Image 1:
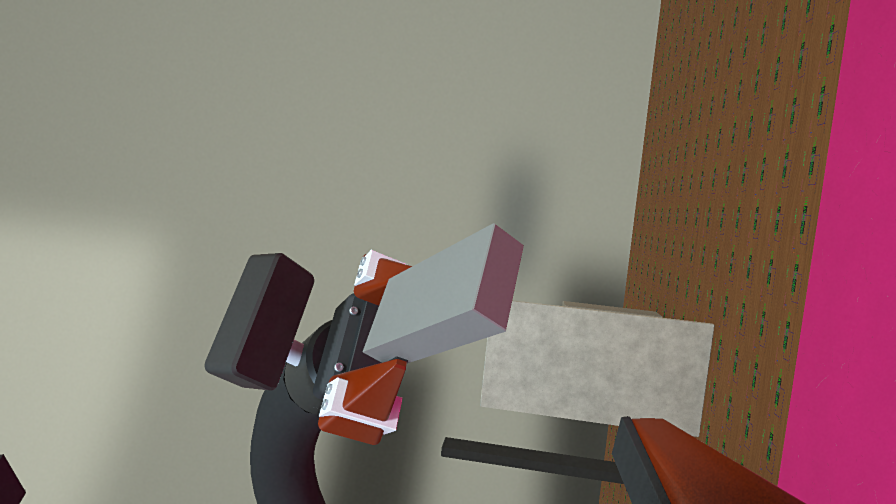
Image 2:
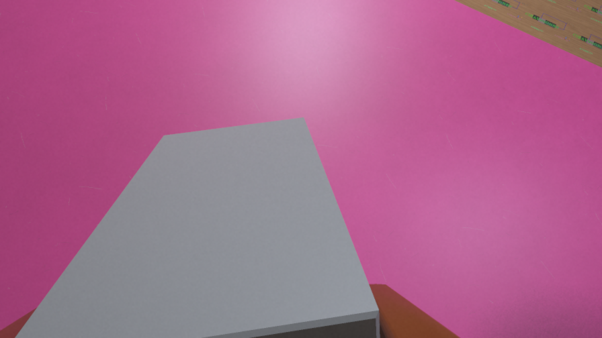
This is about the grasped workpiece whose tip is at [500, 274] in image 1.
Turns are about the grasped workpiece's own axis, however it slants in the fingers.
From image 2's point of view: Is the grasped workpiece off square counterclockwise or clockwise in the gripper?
counterclockwise
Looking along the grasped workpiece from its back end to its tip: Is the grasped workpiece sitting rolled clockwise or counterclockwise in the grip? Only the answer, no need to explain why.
counterclockwise
